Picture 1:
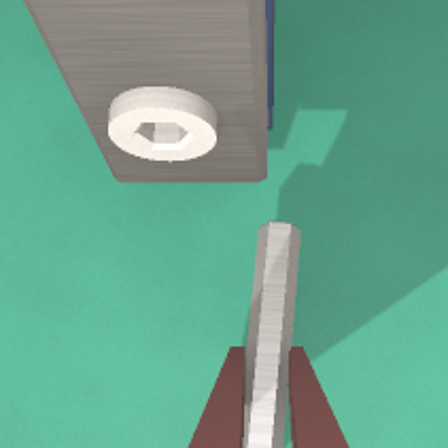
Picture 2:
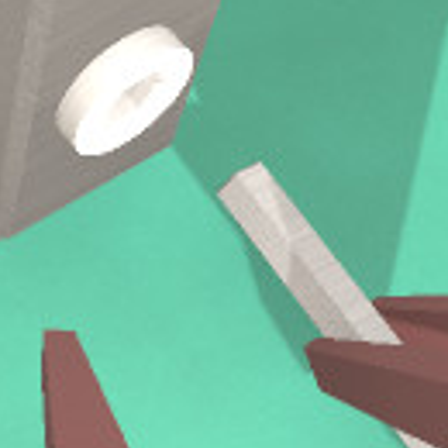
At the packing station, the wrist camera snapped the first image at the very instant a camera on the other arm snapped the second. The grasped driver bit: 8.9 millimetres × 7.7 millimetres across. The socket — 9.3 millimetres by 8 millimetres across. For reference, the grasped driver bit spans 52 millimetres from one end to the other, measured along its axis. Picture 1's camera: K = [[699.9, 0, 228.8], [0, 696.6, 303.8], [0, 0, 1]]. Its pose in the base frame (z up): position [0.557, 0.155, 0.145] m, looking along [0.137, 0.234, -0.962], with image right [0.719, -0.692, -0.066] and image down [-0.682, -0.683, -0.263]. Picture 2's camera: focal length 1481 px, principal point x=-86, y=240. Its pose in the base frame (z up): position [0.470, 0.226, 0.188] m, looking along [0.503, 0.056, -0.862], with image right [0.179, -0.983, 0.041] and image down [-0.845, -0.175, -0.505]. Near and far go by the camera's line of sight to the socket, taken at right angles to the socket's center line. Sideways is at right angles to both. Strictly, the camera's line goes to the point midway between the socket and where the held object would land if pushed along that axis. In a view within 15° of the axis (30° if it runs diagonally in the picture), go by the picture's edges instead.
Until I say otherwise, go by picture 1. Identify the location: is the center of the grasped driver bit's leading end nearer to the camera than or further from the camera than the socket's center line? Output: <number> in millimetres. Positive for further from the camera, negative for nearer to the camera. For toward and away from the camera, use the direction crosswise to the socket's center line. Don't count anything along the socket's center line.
25.5
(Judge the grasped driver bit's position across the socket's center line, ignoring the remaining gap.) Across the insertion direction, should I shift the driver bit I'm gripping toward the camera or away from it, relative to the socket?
I should shift it toward the camera.
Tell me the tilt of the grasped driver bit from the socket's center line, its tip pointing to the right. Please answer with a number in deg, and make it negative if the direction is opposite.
4
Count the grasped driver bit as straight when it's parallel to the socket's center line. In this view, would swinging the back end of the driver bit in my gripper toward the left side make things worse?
Yes
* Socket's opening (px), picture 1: x=162, y=136
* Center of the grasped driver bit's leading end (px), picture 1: x=280, y=227
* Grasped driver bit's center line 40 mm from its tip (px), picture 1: x=262, y=419
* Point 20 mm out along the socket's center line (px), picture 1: x=156, y=243
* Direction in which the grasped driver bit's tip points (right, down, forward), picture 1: [0.10, -0.97, 0.23]
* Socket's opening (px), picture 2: x=134, y=102
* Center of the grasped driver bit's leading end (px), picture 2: x=239, y=179
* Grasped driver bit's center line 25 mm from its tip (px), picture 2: x=343, y=315
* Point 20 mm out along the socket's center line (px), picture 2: x=235, y=215
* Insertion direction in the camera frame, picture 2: [-0.56, -0.73, 0.40]
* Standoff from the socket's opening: 6.2 mm
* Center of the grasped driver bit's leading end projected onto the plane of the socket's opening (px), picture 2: x=212, y=149
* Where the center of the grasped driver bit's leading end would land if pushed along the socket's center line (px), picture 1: x=280, y=199
